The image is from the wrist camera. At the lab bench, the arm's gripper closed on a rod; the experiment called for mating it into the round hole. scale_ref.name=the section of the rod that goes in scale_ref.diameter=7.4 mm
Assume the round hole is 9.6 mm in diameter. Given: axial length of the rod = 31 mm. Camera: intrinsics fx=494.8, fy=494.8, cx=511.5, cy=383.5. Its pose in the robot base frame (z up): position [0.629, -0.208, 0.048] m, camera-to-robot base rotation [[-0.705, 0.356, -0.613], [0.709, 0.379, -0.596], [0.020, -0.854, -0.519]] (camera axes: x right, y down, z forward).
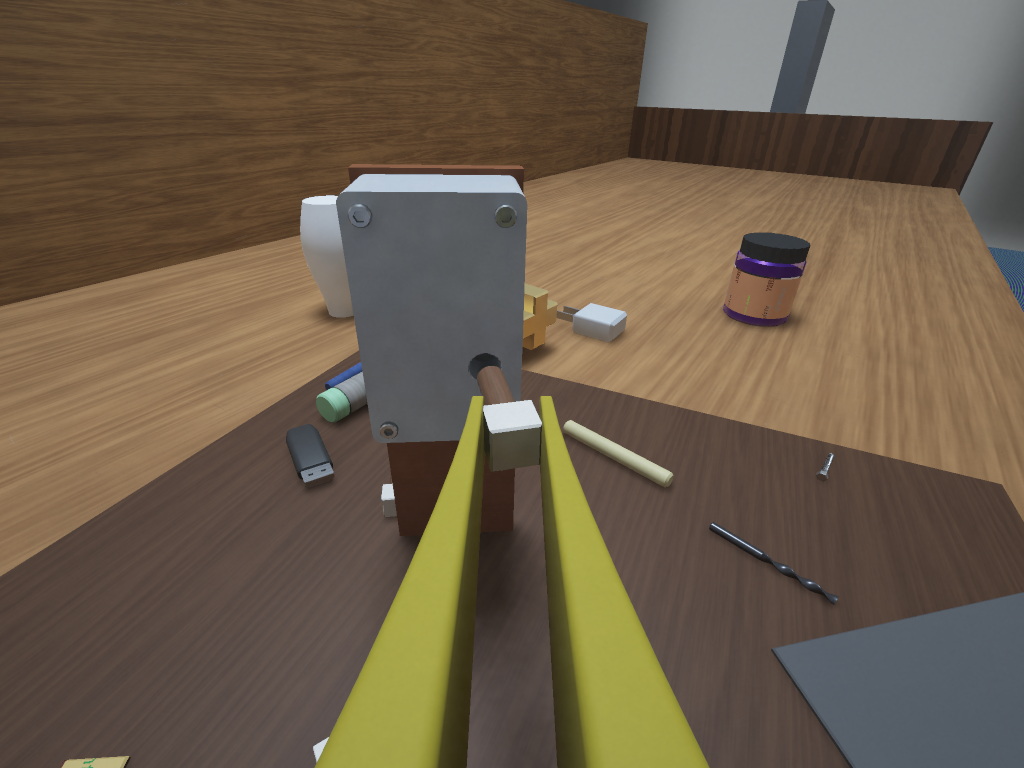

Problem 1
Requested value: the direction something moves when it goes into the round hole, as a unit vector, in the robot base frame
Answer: [-0.65, -0.76, 0.00]
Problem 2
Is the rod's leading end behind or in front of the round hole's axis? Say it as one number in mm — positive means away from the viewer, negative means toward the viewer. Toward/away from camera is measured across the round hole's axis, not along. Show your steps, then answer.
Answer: Tip at x=490, y=377, round hole at x=485, y=368
Gap along the axis ≈ 13.4 mm
Pushed straight in, it lands at x=488, y=354
Its miss has a component of 13.6 px toward the viewer
Scale that way ≈ 2.96 px/mm
Offset = 13.6 / 2.96 = 4.6 mm
Answer: -4.6
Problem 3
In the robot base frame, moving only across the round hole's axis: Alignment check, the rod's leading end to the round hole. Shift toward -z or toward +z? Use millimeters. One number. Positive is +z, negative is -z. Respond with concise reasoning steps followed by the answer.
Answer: Move to the right ≈ -1.2 mm, along [-0.76, 0.65, 0.06]
Move away from the viewer ≈ 4.6 mm, along [-0.05, 0.04, -1.00]
z: -1.2 × 0.06 + 4.6 × -1.0 = -4.7 mm
Answer: -4.7
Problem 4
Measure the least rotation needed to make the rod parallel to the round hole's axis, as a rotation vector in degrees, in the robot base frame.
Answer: [0, 0, -8]
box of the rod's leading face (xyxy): [476, 365, 503, 389]
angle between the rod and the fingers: 13 deg
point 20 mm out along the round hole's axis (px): x=487, y=405
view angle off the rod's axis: 32 deg
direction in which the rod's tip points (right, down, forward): [-0.22, -0.51, 0.83]
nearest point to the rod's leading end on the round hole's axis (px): x=486, y=392
